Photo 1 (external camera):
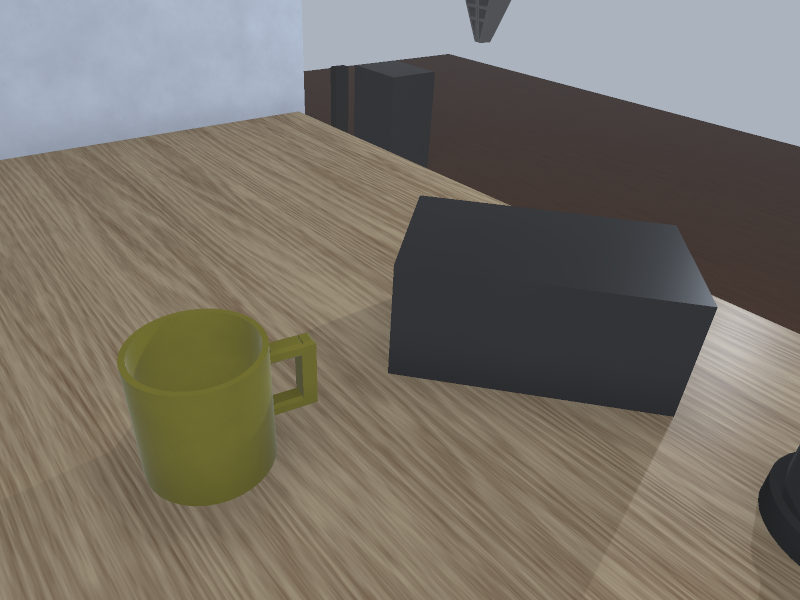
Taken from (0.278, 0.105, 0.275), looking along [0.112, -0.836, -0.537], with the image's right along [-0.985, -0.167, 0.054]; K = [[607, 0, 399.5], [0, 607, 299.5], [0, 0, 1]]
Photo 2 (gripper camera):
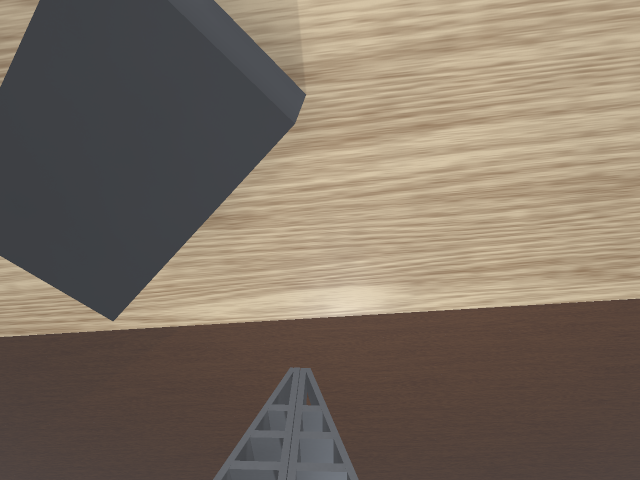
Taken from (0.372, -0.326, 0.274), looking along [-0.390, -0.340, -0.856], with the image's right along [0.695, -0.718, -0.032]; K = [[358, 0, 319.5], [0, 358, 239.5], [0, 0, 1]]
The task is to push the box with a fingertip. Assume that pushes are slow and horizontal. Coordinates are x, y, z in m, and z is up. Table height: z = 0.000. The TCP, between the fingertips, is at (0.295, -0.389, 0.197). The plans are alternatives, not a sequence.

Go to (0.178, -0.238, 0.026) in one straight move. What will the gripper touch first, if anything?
The box

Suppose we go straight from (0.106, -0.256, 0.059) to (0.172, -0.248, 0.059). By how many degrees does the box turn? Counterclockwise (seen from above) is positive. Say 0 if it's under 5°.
-11

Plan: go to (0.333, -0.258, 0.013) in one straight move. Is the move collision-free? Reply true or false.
false

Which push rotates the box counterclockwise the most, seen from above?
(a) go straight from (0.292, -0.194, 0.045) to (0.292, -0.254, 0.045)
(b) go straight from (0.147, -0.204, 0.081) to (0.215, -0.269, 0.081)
(b)

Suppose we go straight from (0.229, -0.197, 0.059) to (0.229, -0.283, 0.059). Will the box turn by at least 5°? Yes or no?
No

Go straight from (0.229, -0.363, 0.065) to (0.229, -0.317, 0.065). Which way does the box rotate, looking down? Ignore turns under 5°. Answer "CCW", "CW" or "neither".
neither

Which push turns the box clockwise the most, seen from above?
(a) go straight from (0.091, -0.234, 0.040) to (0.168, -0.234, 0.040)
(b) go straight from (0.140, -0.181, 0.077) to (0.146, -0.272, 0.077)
(a)
